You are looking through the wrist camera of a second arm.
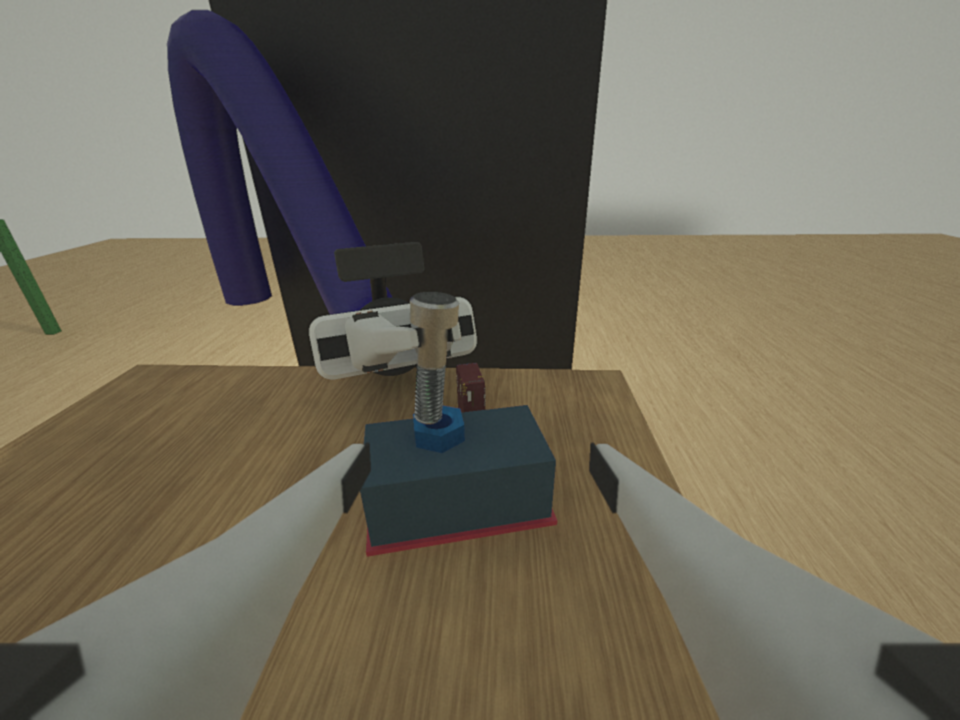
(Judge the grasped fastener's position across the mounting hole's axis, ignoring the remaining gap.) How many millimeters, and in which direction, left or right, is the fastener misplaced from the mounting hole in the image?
6 mm, left

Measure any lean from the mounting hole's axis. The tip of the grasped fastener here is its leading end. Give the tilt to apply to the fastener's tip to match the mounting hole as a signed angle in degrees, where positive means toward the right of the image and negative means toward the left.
+7.1°

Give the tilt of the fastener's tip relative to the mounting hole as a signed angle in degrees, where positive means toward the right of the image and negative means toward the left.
-7.1°

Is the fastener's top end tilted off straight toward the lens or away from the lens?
Away from the lens, 1.5 degrees.

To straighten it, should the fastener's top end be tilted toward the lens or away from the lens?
Toward the lens, 1.5 degrees.

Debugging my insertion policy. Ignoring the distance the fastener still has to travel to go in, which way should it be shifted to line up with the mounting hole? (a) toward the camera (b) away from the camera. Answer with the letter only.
b

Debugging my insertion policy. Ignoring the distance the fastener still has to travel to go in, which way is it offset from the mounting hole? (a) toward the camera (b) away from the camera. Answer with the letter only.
a

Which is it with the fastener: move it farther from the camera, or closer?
Move it farther from the camera, 6 mm.
